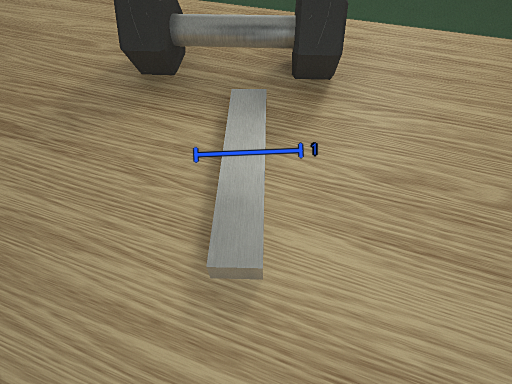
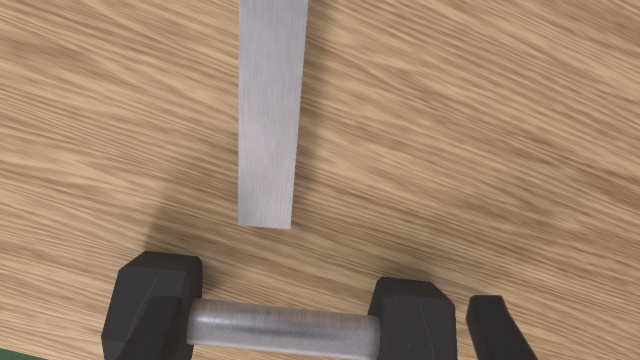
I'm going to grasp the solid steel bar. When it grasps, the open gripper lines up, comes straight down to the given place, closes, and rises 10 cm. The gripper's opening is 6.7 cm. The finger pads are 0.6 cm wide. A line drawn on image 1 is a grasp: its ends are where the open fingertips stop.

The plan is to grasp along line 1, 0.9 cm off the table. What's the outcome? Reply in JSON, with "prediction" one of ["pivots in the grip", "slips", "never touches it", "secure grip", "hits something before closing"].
{"prediction": "secure grip"}
